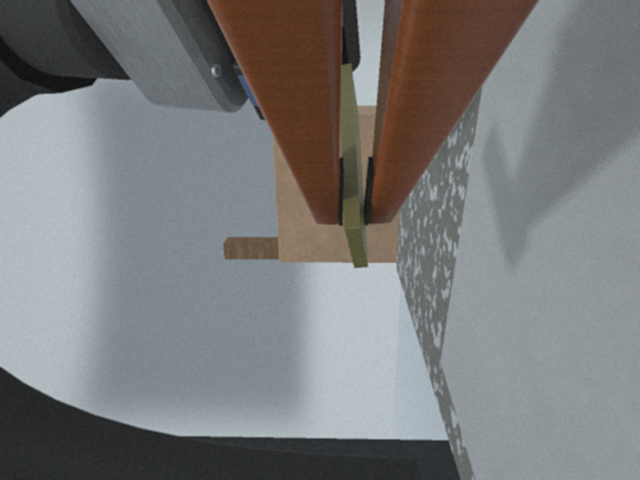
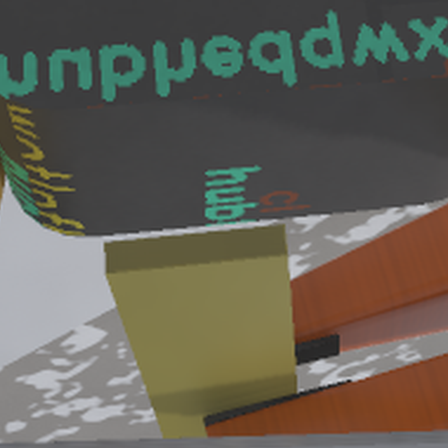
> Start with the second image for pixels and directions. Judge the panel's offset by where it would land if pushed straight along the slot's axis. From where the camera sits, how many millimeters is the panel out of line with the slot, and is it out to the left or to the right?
2.4 mm, to the right
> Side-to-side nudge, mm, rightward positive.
-2.4 mm
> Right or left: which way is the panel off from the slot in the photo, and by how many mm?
Right, 2.4 mm
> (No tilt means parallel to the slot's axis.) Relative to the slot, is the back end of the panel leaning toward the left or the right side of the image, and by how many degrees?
Toward the right side, 5 degrees
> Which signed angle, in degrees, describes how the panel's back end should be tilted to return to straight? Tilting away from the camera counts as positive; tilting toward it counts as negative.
+5°
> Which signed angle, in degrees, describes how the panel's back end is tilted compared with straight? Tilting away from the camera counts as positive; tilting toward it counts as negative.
-5°
